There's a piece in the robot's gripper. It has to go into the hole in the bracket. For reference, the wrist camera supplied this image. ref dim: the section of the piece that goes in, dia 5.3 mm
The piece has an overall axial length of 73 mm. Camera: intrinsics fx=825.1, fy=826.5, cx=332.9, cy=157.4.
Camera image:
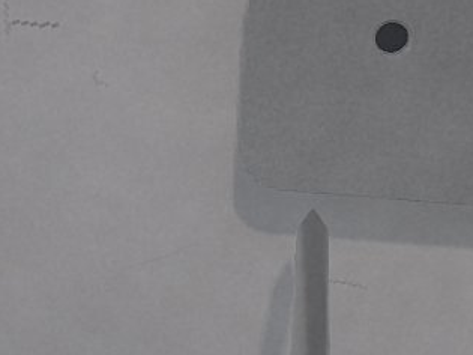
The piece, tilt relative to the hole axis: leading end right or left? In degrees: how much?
right, 1°

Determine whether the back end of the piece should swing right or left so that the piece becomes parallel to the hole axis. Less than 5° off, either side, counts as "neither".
neither

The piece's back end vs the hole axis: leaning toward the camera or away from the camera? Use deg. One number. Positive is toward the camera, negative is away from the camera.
0

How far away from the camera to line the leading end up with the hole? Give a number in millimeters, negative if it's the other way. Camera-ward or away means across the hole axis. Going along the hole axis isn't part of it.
-26.6

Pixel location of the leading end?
x=312, y=210

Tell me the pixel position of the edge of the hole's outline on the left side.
x=375, y=41

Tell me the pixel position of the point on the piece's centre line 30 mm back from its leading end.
x=311, y=311

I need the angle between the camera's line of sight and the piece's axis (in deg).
28°

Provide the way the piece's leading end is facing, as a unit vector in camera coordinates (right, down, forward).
[-0.01, -0.41, 0.91]

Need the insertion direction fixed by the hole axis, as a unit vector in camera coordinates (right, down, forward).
[-0.02, -0.41, 0.91]

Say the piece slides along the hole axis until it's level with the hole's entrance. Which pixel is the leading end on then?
x=312, y=191

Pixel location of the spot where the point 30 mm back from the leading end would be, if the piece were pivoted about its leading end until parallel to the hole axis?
x=312, y=311
